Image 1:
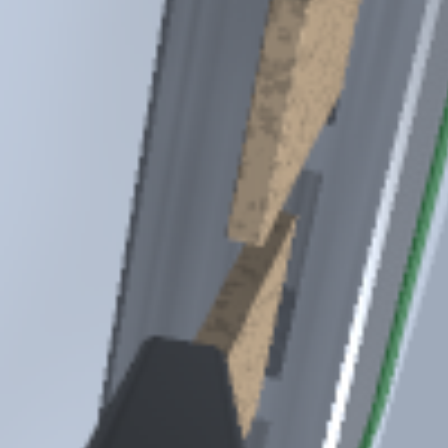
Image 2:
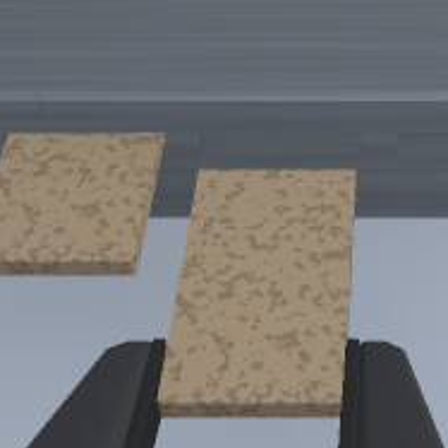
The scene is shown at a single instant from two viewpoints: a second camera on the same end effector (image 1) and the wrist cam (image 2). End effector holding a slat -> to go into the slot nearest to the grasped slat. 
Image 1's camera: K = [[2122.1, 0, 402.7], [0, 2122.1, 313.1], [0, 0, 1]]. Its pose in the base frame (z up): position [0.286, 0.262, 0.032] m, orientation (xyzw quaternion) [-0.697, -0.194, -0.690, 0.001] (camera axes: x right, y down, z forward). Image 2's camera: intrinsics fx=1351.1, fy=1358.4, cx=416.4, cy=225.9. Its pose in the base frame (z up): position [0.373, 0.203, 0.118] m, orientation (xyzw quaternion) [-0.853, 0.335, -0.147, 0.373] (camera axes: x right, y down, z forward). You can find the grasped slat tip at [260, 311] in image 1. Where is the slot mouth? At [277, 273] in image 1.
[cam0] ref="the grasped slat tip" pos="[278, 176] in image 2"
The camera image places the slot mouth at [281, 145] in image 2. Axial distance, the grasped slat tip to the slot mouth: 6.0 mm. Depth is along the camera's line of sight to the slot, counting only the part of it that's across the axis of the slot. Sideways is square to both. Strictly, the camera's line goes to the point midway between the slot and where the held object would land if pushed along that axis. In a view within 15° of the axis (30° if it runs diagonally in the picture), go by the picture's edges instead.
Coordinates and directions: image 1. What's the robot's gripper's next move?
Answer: It's lined up and straight, so slide it straight in.
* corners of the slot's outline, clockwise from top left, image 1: [276, 160], [323, 173], [279, 380], [235, 367]
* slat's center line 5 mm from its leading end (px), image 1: [244, 344]
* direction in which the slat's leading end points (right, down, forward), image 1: [0.18, -0.49, 0.85]
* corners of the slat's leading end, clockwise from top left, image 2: [199, 168], [355, 168], [356, 185], [201, 185]
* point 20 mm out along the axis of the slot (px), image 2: [268, 259]
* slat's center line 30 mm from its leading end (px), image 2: [255, 368]
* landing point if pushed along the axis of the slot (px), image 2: [281, 144]
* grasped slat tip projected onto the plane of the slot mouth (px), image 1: [278, 274]
